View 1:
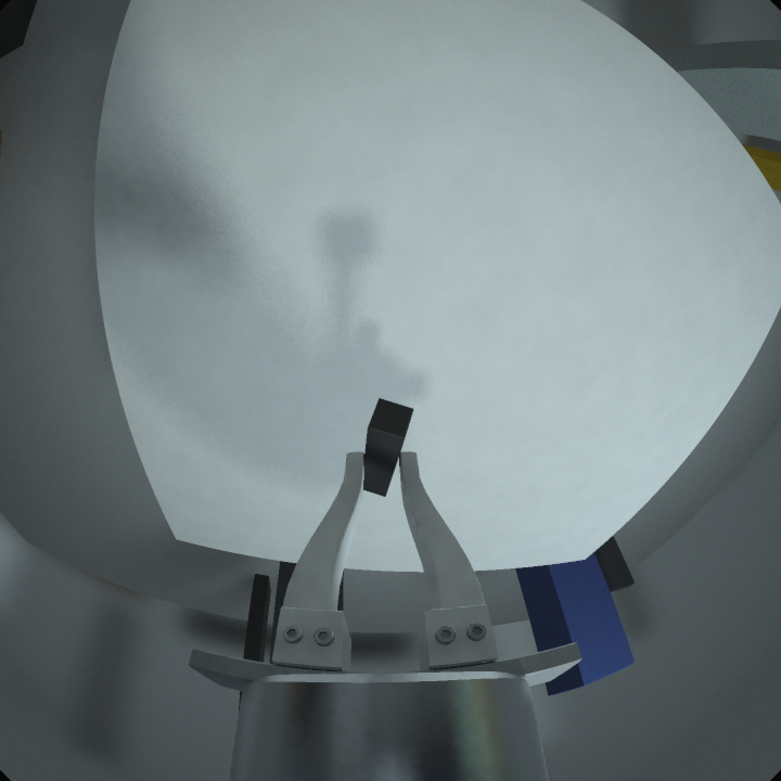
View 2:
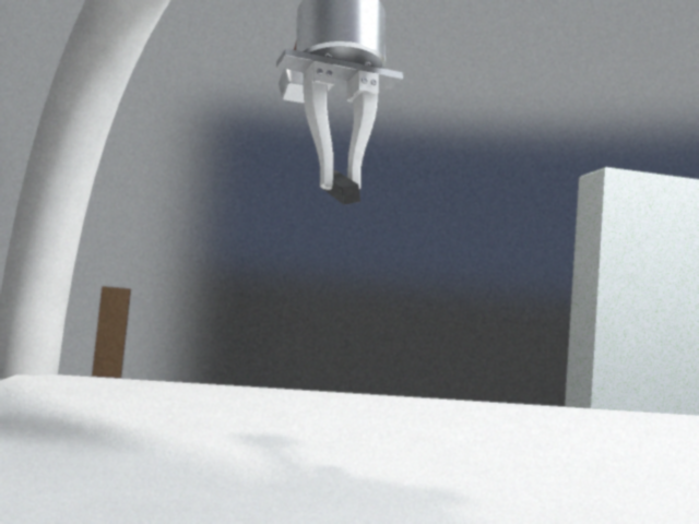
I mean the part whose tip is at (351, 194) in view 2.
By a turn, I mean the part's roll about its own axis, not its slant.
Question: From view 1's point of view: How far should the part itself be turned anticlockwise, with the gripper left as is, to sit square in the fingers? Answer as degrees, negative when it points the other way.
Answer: 17.7
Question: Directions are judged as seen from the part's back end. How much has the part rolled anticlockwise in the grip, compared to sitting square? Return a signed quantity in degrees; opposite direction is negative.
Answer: -17.7
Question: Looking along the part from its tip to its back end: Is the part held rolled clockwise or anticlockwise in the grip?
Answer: anticlockwise
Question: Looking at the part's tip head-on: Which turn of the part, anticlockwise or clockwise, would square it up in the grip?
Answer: clockwise
